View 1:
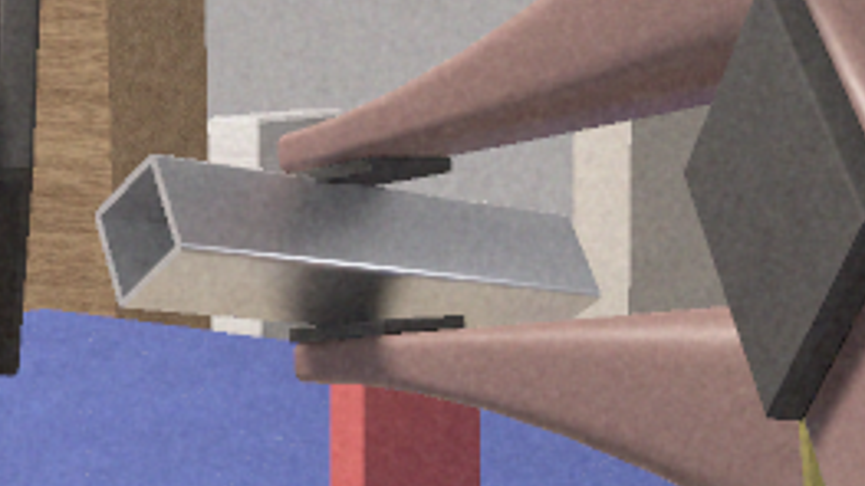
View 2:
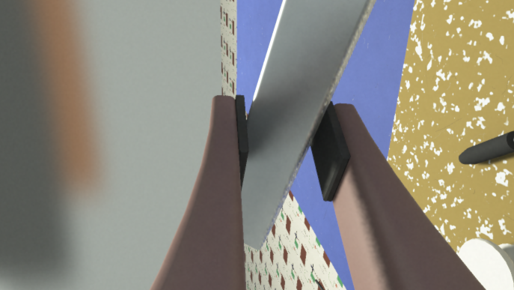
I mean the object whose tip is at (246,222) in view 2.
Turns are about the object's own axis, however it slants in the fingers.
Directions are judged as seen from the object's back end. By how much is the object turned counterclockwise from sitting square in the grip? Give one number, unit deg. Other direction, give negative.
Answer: -26.4
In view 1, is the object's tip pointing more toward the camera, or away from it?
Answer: Toward
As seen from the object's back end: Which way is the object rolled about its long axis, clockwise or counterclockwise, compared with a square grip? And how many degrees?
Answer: Clockwise, 26.4 degrees
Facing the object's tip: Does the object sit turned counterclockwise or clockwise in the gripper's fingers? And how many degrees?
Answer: Counterclockwise, 26.4 degrees
